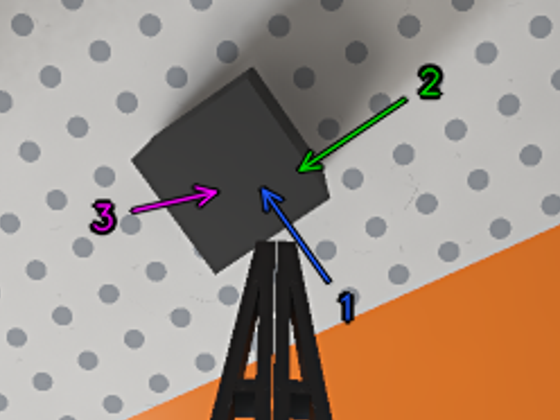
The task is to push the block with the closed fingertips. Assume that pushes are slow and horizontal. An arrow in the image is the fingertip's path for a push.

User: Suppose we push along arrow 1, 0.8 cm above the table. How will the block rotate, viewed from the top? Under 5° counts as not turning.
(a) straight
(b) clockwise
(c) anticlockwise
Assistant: a
